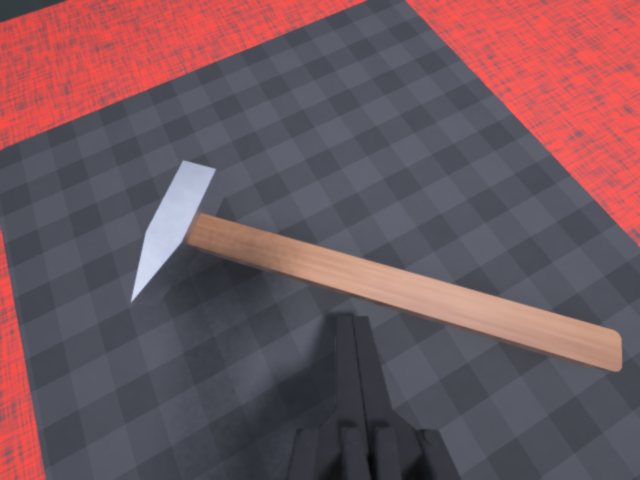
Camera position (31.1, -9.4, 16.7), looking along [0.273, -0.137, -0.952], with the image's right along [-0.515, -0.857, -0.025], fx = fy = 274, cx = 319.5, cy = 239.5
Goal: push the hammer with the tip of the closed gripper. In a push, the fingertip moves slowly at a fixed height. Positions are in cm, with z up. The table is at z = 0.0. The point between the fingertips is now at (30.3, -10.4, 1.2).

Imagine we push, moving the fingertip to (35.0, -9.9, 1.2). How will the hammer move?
It slides, and turns counterclockwise by about 10° (seen from above).

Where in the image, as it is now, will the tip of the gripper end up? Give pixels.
(299, 261)

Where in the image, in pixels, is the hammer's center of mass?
(212, 231)

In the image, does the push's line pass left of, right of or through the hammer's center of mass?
Right of it
